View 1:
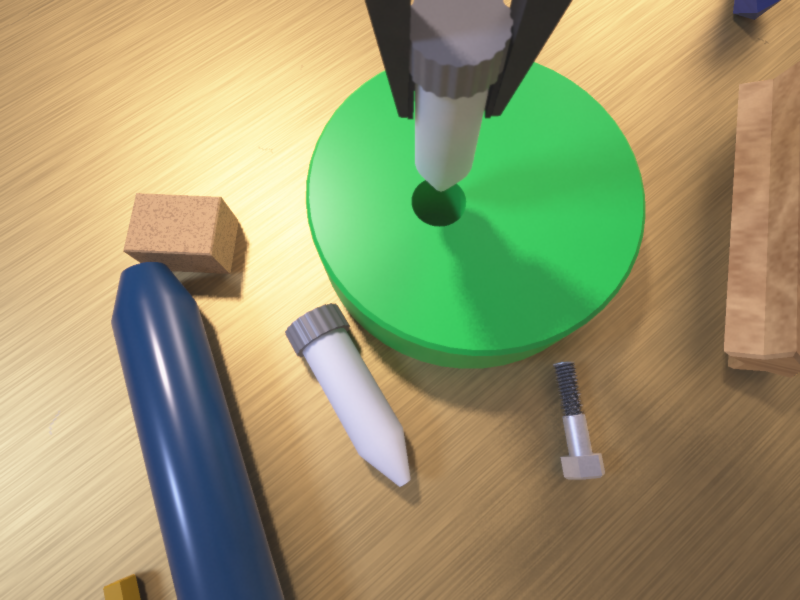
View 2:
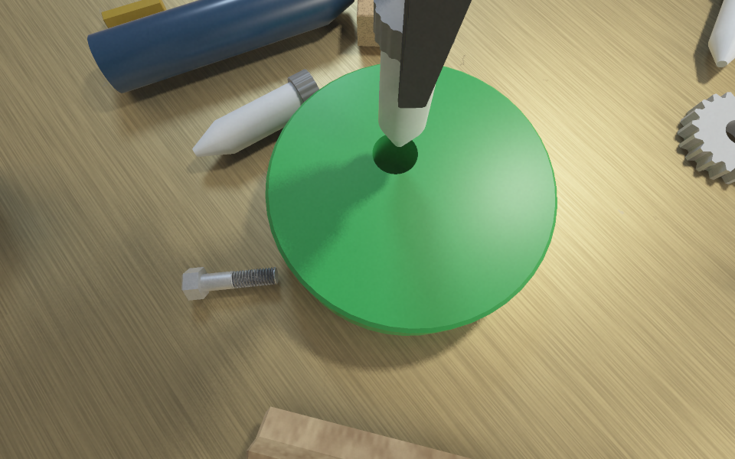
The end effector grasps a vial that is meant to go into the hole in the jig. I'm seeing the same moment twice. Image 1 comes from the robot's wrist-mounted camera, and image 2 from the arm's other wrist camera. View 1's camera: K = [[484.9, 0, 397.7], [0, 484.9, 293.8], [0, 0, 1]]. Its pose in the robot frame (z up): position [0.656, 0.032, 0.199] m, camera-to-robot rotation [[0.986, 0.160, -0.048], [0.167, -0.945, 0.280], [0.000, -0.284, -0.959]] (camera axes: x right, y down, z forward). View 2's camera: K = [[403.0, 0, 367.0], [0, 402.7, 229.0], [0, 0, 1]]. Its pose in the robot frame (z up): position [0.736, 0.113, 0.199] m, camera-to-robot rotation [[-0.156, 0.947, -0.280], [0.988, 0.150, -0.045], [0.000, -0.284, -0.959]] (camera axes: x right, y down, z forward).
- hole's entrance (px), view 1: (438, 201)
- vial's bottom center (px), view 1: (441, 185)
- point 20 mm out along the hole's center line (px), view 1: (443, 171)
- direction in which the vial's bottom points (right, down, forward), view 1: [0.03, 0.28, 0.96]
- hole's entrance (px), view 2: (395, 153)
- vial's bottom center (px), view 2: (399, 142)
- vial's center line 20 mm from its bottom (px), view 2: (403, 112)
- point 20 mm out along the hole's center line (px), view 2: (398, 128)
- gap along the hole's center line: 9.6 mm
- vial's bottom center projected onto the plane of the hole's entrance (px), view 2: (397, 153)
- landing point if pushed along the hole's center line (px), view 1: (438, 199)

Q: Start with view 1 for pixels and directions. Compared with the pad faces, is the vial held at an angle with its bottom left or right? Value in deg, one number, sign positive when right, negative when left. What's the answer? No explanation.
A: 1.8

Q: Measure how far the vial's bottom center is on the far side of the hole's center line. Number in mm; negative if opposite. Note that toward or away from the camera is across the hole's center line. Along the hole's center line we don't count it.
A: 0.9

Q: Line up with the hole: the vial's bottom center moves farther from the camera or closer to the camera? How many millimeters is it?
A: closer, 0.9 mm

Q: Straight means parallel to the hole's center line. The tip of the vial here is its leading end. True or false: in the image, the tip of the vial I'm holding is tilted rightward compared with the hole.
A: True

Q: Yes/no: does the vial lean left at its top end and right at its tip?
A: yes

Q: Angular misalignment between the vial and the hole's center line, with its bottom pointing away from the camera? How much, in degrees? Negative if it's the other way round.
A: 0.4

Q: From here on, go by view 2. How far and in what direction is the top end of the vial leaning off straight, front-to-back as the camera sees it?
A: 1.8° away from the camera

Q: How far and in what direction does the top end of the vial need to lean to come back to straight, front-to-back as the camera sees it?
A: 1.8° toward the camera

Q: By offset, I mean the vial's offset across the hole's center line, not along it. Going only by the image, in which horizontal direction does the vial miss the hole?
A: Rightward

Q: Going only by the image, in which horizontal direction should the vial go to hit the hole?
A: Leftward
